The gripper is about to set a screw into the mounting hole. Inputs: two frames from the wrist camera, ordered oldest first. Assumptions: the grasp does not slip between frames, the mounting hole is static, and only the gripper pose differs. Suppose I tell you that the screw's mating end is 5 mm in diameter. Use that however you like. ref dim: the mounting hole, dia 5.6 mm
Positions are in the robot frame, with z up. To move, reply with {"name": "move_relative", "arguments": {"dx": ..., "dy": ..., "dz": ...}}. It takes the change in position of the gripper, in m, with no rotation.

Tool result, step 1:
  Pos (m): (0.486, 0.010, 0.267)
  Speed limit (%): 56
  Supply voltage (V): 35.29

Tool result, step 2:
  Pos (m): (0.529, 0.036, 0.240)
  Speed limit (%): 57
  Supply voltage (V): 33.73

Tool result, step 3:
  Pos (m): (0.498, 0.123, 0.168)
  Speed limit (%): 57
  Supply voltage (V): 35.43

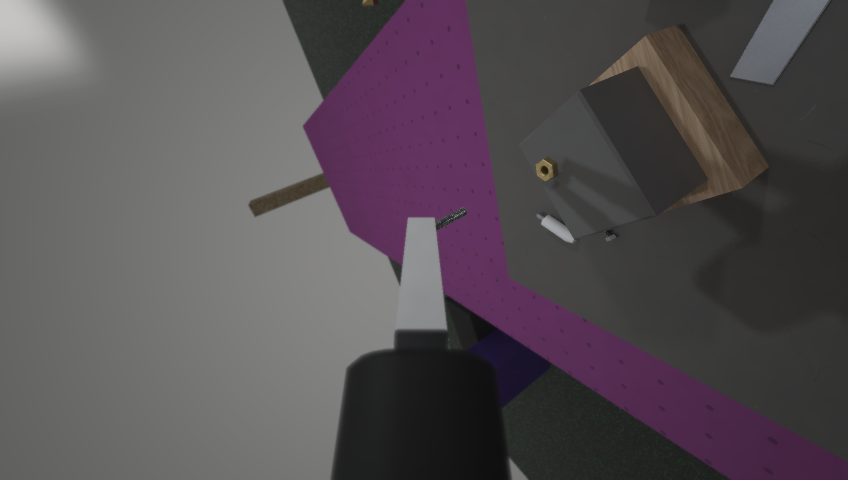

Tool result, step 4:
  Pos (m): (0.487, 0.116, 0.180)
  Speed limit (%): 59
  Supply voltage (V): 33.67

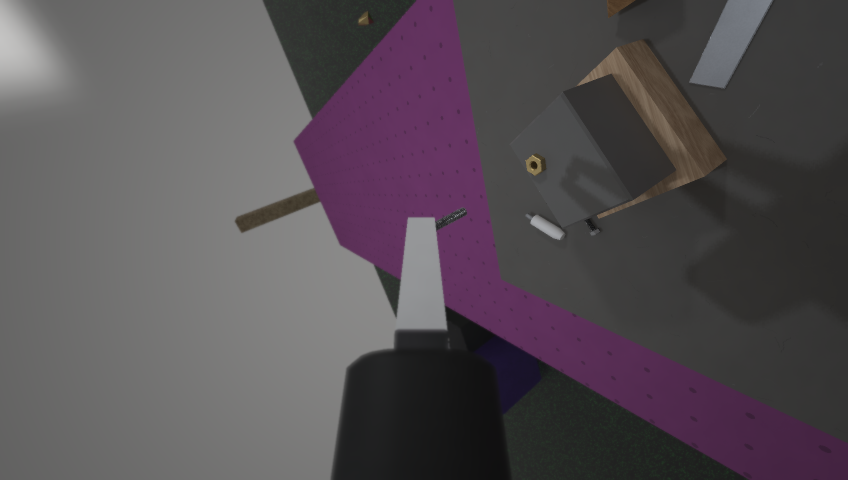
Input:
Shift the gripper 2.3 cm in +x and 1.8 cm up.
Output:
{"name": "move_relative", "arguments": {"dx": 0.023, "dy": 0.000, "dz": 0.018}}
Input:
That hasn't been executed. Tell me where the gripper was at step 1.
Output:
(0.486, 0.010, 0.267)
